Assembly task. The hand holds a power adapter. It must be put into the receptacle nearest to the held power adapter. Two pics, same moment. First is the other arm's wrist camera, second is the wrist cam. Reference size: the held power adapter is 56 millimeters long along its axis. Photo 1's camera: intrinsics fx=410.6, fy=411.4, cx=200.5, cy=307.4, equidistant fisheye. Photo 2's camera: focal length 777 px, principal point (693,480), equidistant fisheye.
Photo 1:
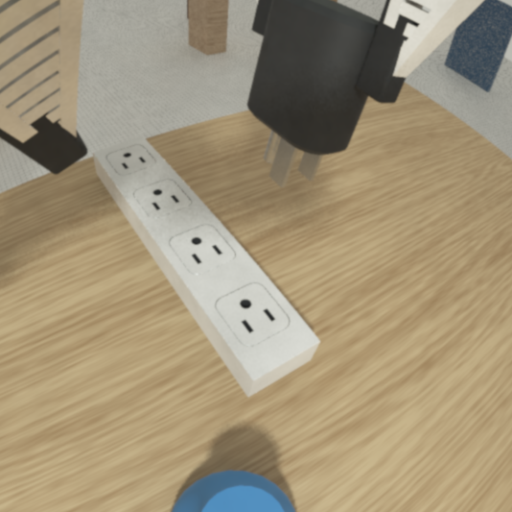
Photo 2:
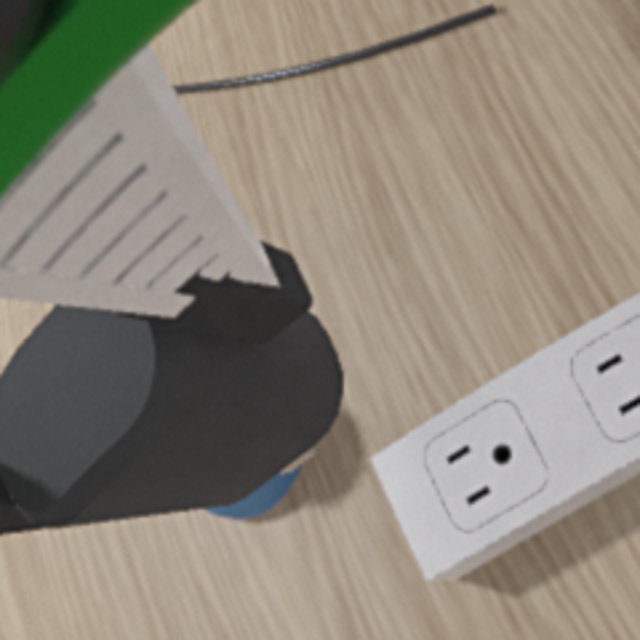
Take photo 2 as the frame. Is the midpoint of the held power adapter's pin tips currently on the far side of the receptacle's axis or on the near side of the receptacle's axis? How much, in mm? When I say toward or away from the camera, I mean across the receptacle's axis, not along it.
near side, 0.2 mm
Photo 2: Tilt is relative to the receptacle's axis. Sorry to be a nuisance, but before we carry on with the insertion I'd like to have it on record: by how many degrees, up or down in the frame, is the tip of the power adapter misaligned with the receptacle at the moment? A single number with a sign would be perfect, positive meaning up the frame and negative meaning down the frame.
+7°
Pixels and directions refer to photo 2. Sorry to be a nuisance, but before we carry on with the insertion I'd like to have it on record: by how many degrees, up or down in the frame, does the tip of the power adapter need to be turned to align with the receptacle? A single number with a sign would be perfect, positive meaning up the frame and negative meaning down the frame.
-7°
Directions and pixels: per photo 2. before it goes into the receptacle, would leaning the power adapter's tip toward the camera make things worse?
no
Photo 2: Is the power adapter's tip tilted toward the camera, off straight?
No.
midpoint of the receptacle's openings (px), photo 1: (252,312)
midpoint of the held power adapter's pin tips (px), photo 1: (281,170)
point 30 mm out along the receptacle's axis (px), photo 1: (260,273)
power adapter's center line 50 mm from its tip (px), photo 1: (327,24)
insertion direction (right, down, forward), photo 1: [-0.01, 0.56, 0.83]
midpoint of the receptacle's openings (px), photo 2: (483,465)
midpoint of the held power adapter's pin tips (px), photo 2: (307,410)
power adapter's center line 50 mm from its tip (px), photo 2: (98,396)
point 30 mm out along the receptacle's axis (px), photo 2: (437,450)
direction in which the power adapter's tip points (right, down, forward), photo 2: [0.04, -0.04, 1.00]
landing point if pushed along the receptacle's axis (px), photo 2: (484,465)
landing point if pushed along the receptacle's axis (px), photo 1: (252,312)
